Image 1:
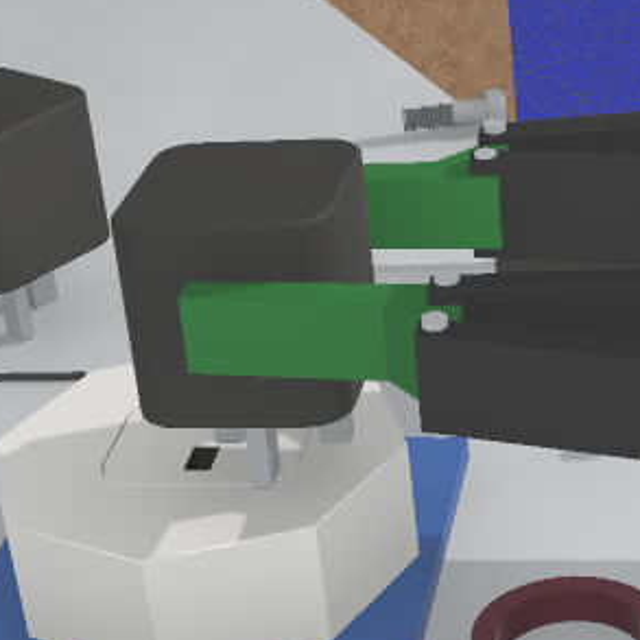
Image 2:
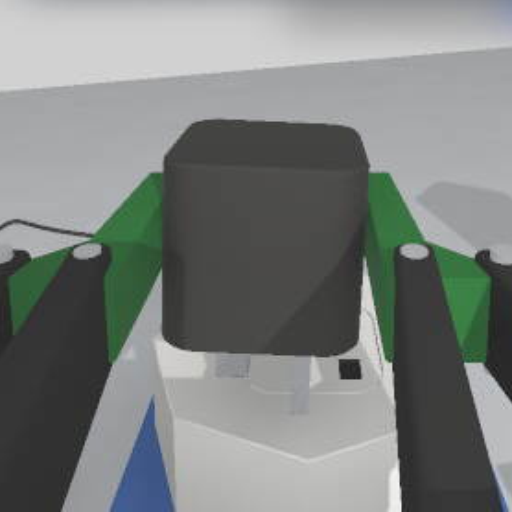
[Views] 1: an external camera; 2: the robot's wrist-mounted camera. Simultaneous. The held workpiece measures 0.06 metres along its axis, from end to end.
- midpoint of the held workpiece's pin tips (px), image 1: (275, 461)
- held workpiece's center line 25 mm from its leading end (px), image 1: (260, 348)
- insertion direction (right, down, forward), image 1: [0.10, 0.86, 0.50]
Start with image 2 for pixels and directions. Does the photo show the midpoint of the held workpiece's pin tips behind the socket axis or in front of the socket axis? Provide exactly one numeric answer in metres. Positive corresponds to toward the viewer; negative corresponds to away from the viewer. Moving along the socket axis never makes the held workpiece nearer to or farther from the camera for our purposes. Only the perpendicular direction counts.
0.0164
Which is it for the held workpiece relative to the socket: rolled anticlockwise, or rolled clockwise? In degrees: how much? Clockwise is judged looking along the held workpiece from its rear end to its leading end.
0 deg
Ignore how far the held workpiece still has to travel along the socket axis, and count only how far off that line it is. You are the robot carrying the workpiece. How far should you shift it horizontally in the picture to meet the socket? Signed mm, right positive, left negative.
+13.4 mm
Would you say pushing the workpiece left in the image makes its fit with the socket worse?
Yes
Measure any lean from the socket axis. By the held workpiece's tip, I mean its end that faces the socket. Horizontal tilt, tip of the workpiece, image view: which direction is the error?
Left
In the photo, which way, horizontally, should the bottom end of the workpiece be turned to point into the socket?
Right
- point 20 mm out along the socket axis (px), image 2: (313, 276)
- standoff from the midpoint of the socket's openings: 0.0026 m
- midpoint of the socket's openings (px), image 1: (210, 439)
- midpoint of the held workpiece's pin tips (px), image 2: (262, 374)
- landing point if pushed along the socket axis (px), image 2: (262, 383)
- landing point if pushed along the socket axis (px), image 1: (276, 472)
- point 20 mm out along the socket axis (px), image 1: (196, 355)
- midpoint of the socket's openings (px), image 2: (313, 343)
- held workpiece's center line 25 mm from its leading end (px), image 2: (265, 280)
